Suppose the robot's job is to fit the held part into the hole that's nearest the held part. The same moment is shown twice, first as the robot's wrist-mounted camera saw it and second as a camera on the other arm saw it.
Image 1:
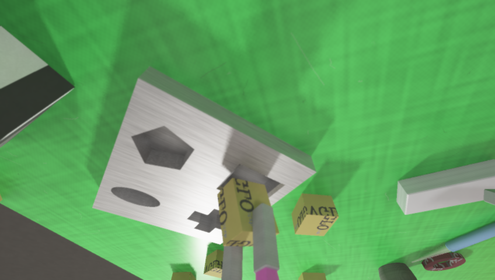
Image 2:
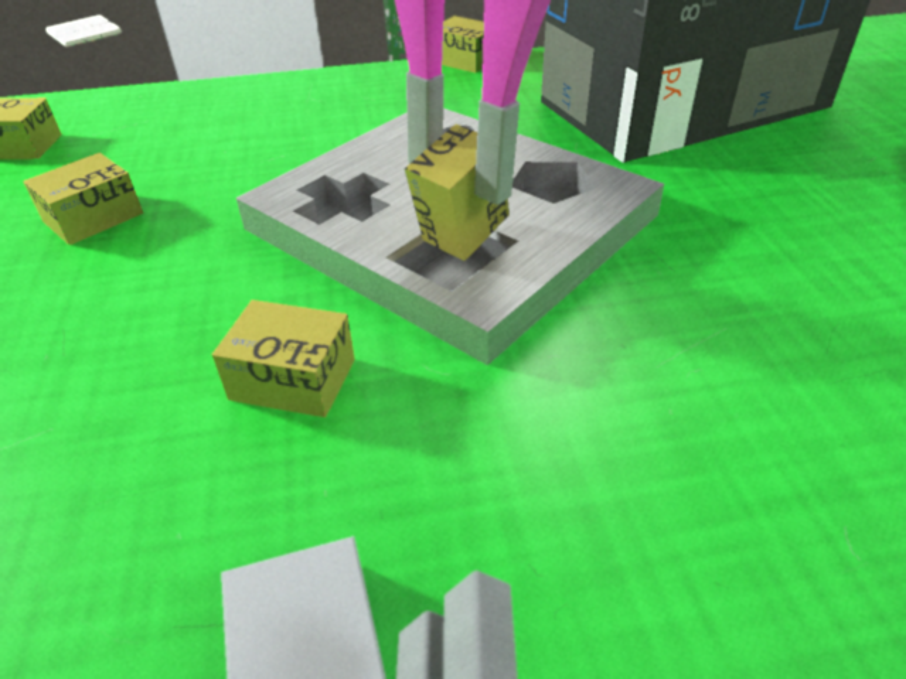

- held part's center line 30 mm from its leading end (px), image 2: (453, 158)
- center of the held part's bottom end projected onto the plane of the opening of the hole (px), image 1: (241, 183)
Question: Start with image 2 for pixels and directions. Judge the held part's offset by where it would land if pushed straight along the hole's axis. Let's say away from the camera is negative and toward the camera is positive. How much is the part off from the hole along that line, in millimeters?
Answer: -5.4 mm
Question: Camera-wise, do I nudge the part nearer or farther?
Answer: nearer
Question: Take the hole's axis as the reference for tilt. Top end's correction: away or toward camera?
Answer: away
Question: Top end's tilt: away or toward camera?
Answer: toward
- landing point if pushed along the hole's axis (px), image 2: (466, 239)
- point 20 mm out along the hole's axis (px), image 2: (451, 198)
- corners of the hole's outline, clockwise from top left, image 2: (393, 257), (454, 216), (511, 241), (451, 286)
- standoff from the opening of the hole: 5.0 mm
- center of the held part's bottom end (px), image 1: (241, 189)
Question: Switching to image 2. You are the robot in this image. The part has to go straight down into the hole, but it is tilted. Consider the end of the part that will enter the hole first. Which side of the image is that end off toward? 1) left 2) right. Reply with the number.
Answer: 2
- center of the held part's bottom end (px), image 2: (466, 227)
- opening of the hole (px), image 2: (452, 249)
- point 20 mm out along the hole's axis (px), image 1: (250, 214)
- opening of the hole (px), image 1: (250, 186)
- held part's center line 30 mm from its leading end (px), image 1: (251, 236)
